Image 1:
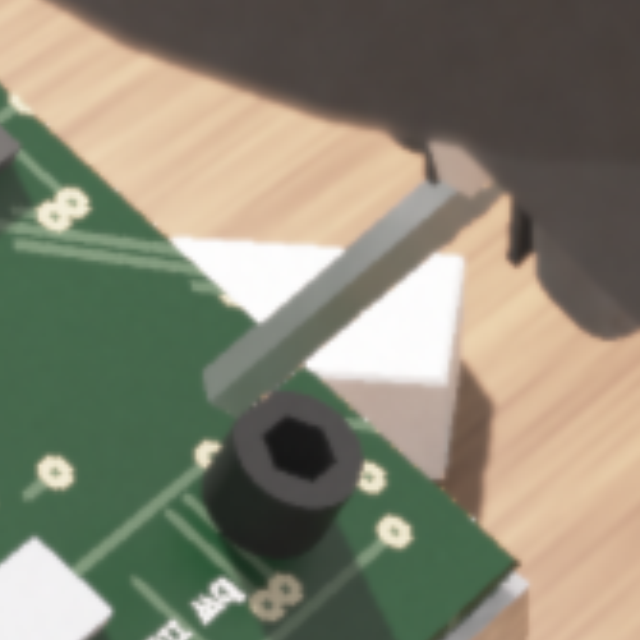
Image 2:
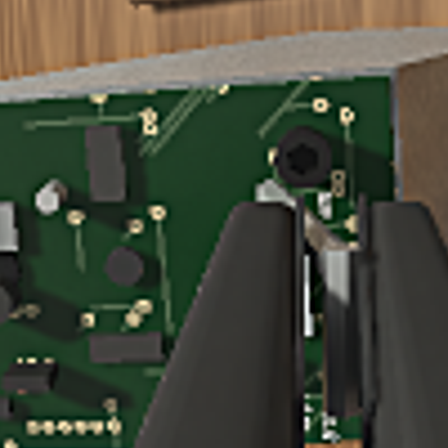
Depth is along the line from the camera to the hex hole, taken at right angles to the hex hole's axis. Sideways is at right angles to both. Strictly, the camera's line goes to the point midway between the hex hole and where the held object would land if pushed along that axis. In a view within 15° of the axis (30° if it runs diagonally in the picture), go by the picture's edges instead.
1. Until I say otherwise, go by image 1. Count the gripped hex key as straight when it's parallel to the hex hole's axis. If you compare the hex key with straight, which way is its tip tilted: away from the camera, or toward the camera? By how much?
Away from the camera, 2 degrees
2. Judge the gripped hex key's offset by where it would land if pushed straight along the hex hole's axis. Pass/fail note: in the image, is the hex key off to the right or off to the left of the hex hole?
Off to the left
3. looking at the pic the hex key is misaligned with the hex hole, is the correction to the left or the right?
to the right
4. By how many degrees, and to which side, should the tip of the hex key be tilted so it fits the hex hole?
11° to the right
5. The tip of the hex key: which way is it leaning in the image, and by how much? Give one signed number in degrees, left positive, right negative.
11°
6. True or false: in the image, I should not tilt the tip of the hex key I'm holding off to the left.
True
